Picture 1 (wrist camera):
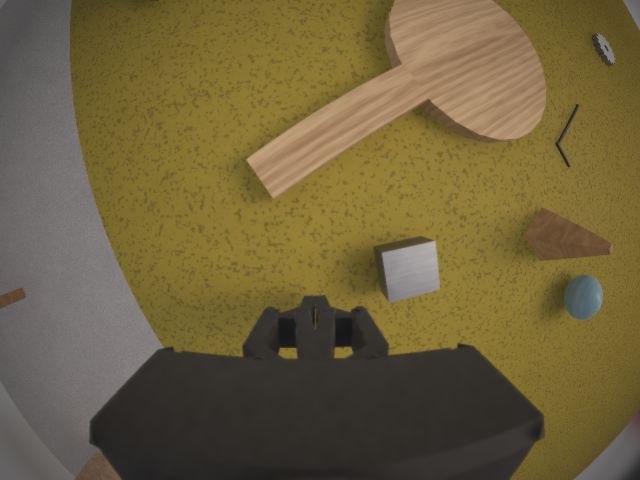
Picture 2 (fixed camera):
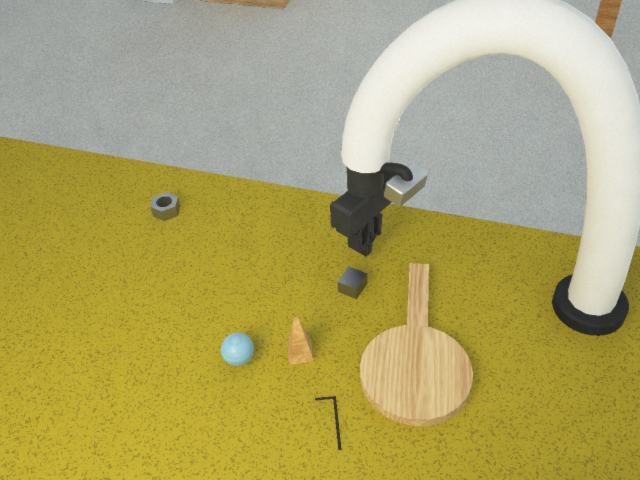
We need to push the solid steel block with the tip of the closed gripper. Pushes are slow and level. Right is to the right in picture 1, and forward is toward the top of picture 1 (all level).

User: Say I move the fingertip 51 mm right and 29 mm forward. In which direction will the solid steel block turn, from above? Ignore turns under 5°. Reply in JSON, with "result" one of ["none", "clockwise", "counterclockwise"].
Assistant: {"result": "clockwise"}

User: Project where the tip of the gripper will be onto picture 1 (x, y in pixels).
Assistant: [404, 257]

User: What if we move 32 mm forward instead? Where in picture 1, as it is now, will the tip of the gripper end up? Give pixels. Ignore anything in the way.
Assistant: [314, 252]
